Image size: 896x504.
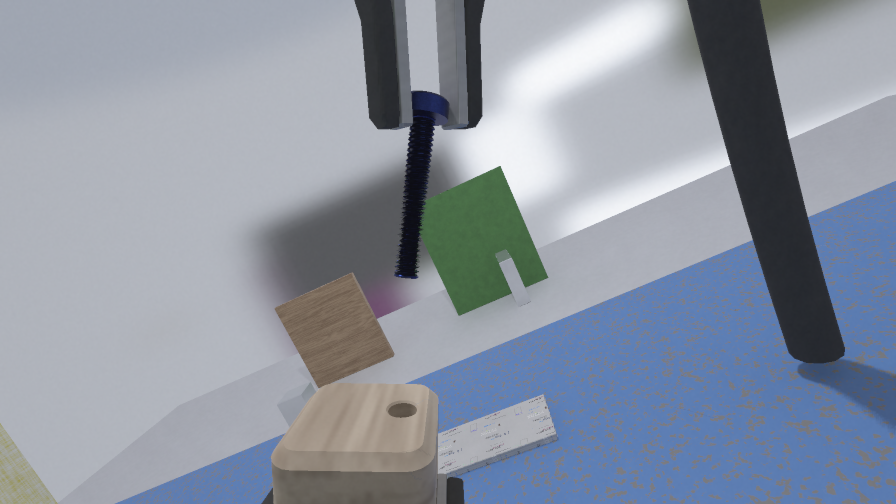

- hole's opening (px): x=402, y=408
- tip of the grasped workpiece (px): x=405, y=277
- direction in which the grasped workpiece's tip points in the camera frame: [-0.11, 0.99, 0.02]
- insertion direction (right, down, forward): [-0.01, 0.99, 0.14]
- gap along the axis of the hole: 29 mm
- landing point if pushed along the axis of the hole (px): x=406, y=417
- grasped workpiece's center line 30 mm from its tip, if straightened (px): x=405, y=115
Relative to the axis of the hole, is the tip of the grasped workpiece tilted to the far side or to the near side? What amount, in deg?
near side, 6 degrees
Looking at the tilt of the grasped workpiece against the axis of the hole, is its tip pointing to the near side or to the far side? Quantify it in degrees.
near side, 6 degrees
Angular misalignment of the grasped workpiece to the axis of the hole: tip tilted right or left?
left
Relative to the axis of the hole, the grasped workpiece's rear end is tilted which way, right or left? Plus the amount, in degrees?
right, 6 degrees
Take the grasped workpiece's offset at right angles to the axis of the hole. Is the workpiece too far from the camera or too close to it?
Too close to the camera, by 3 mm.
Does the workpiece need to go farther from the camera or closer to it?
Farther from the camera, by 3 mm.
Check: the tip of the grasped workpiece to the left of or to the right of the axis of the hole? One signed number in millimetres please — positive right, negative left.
1
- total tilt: 9 degrees
